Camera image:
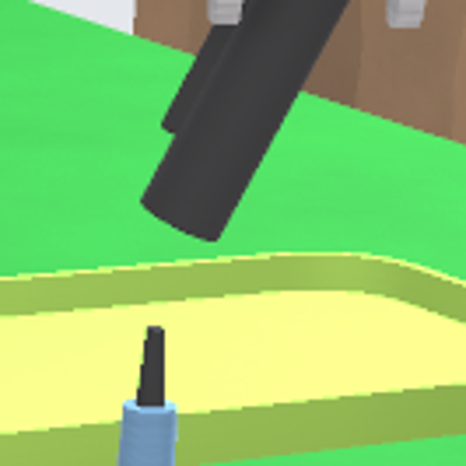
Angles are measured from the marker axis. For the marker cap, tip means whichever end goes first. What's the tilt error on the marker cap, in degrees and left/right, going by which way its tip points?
24° left

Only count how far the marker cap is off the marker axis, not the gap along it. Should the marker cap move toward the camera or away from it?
away

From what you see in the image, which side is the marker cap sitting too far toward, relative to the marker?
The right

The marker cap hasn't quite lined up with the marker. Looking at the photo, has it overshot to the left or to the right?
It has overshot to the right.

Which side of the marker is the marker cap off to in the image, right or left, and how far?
Right, 2.0 mm
